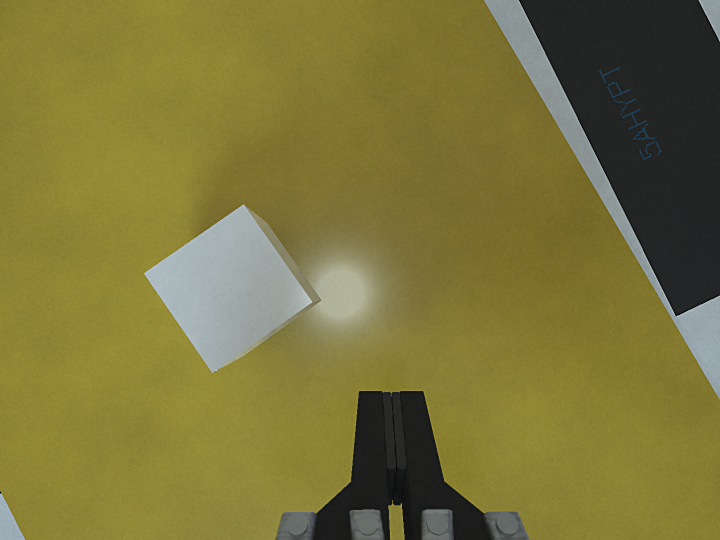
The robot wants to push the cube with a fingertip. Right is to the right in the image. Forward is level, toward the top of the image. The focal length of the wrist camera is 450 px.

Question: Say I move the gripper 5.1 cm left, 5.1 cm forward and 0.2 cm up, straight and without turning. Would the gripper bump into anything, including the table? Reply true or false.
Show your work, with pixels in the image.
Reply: Path of the gripper's tip: [389, 411] to [218, 240]
Height above the table: 2.8 cm to 3.1 cm
After 3.0 cm, a finger hits the cube at [284, 321].
Answer: true
